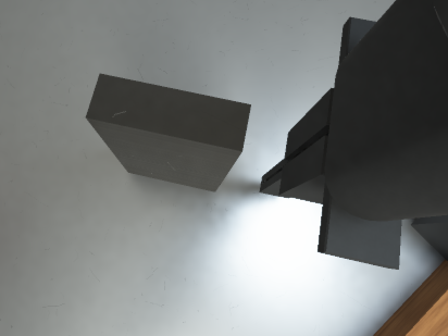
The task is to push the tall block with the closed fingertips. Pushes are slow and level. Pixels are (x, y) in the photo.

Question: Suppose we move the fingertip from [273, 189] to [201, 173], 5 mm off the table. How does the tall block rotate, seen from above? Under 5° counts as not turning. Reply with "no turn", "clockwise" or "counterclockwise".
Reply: no turn
